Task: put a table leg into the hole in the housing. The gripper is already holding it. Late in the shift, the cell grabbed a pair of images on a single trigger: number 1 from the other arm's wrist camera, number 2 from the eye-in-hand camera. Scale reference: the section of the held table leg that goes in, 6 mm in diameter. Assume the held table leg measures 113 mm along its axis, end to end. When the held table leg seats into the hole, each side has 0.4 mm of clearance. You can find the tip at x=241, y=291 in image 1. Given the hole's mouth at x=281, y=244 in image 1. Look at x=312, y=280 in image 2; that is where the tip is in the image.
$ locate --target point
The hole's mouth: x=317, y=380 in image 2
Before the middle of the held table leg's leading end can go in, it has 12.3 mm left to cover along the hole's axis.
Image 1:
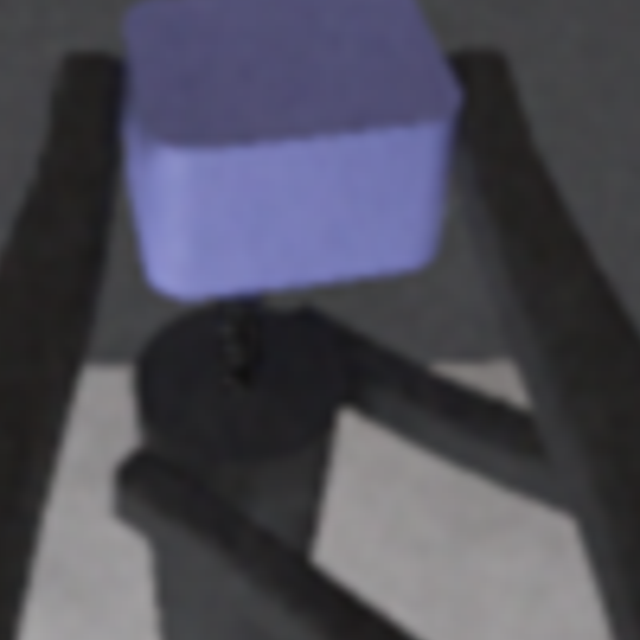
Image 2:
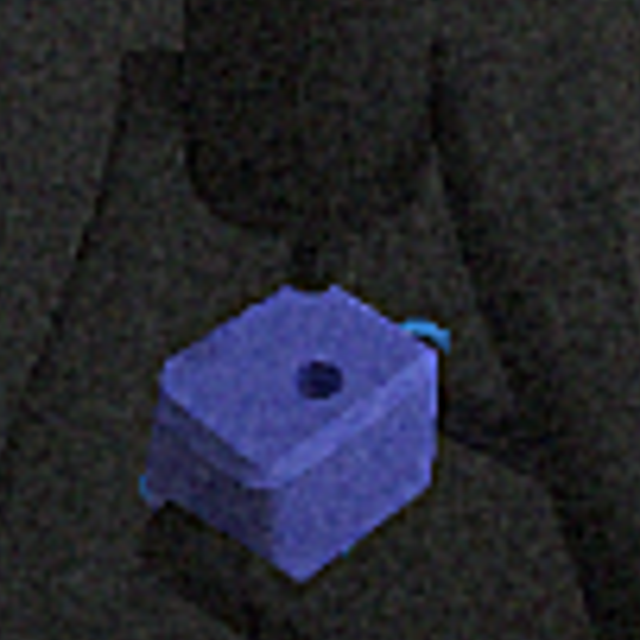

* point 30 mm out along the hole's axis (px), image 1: x=270, y=399
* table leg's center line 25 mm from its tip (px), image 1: x=237, y=409
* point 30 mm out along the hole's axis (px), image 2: x=316, y=197
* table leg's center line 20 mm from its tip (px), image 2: x=309, y=153
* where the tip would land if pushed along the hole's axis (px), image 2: x=313, y=350
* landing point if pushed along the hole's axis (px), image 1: x=244, y=222

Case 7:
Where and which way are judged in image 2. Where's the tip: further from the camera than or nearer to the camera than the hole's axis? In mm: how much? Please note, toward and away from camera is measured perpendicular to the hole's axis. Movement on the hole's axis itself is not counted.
5.6 mm further

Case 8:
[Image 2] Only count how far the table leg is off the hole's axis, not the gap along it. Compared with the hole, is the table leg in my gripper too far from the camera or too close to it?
It's too far from the camera.

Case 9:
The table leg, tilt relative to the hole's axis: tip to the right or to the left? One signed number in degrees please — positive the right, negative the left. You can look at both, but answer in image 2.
1
